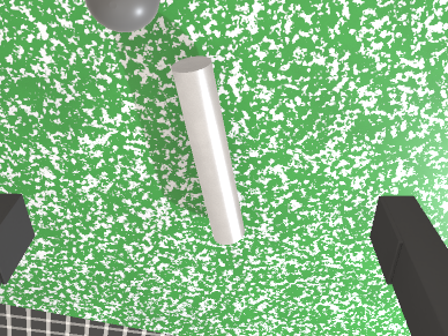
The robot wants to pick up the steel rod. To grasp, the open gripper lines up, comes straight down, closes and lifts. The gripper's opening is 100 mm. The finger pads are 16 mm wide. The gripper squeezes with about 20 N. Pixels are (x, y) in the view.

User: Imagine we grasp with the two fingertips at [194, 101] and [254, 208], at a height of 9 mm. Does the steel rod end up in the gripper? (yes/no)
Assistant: no
